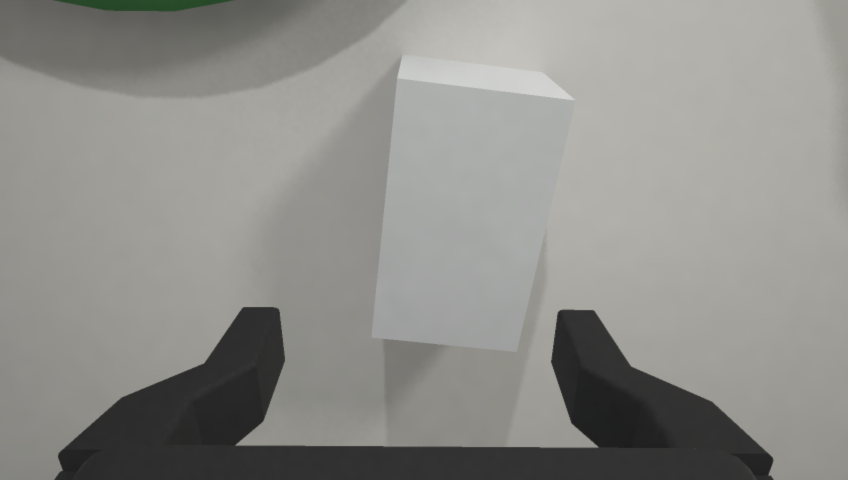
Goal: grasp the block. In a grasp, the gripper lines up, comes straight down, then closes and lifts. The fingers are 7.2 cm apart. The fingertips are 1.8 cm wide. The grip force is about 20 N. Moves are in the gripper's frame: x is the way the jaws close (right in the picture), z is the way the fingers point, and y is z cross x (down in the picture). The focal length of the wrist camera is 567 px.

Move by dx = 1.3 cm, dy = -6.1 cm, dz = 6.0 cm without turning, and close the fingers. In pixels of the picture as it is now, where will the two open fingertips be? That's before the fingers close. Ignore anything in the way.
[348, 64] and [578, 67]

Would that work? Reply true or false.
true
